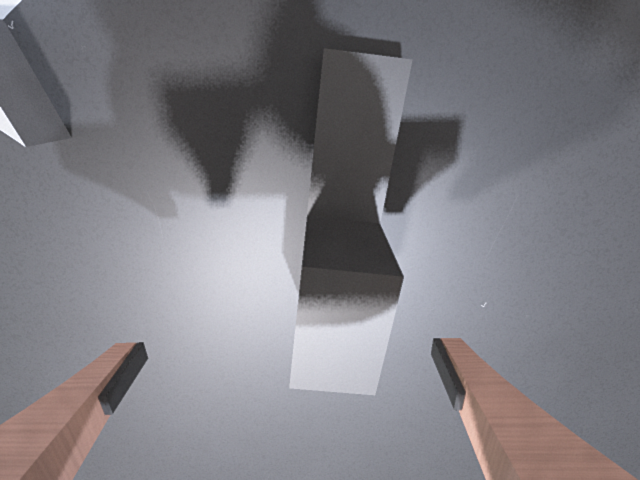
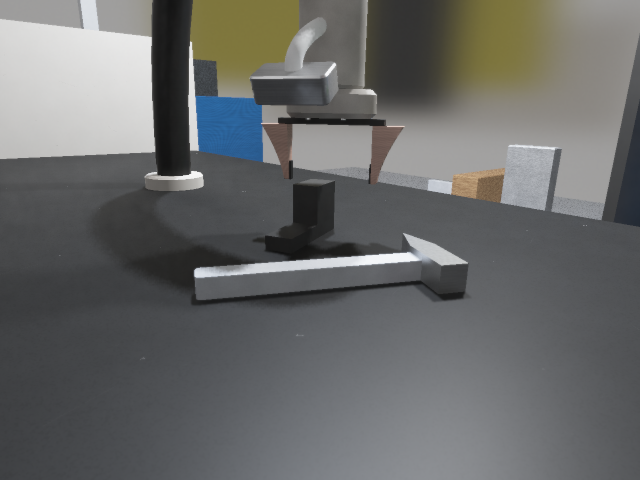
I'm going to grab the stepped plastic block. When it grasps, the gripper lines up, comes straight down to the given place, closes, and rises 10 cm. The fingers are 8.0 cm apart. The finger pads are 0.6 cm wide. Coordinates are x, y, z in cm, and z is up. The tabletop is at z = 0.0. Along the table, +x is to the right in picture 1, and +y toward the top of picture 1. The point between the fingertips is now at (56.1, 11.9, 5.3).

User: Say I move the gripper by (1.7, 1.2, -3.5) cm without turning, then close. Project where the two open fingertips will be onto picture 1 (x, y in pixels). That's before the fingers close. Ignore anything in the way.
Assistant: (232, 255) and (454, 251)

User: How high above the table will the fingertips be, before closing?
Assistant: 1.8 cm

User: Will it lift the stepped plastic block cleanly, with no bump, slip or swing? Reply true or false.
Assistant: true

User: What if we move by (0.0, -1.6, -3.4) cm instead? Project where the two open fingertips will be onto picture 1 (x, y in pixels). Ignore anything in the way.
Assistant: (195, 319) and (399, 316)
